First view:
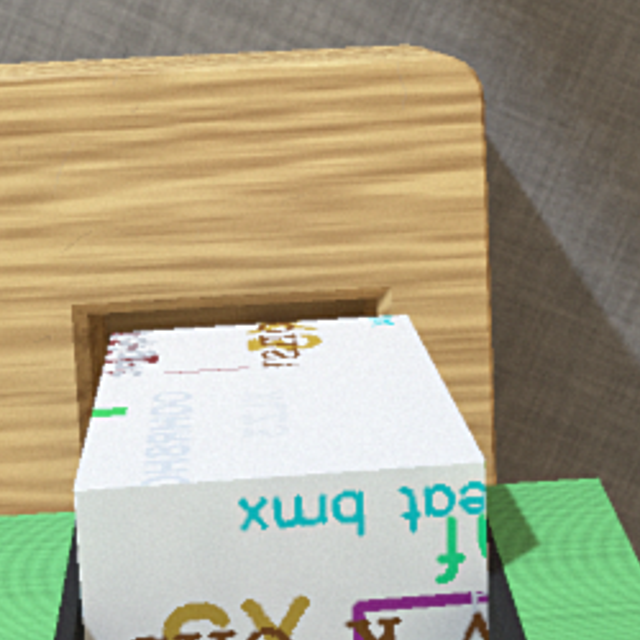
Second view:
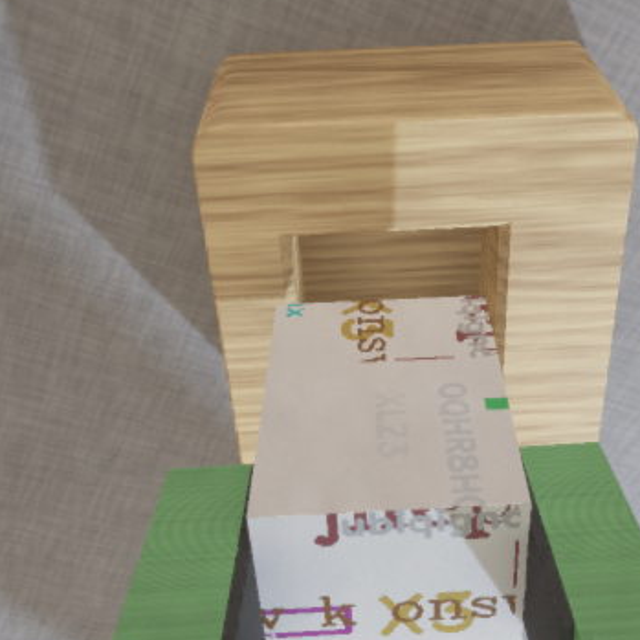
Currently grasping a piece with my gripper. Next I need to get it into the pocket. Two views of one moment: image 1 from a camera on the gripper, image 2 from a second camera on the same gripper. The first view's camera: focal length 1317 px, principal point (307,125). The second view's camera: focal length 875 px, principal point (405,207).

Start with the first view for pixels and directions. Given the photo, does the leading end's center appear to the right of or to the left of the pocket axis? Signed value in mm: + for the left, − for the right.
-4

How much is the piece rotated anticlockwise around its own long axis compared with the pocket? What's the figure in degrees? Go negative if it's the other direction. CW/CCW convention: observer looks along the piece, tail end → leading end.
0

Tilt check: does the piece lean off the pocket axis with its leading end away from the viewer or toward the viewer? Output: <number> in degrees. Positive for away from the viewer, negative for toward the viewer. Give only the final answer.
-2

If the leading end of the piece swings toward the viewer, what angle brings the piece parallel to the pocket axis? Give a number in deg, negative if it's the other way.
-2

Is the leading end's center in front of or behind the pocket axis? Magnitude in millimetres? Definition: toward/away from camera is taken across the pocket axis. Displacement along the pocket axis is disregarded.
3 mm in front

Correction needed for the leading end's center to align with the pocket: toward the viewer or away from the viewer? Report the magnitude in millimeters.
3 mm away
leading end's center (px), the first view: (267,464)
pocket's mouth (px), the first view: (240,450)
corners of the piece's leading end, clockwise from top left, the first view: (112,333), (406,314), (415,590), (130,612)
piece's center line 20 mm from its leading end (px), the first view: (274,529)
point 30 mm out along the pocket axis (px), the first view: (241,534)
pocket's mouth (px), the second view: (398,320)
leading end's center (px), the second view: (384,381)
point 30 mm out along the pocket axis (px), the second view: (407,421)
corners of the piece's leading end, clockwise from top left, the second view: (276,304), (484,295), (480,449), (293,458)
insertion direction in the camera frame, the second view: [-0.07, -0.51, 0.86]
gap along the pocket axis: 15 mm
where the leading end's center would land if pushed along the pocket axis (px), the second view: (380,333)
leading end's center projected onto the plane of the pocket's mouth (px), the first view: (265,427)

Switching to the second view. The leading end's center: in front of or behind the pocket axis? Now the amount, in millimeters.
3 mm behind

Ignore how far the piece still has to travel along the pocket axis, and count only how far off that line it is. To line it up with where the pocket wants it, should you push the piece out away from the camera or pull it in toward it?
Pull in
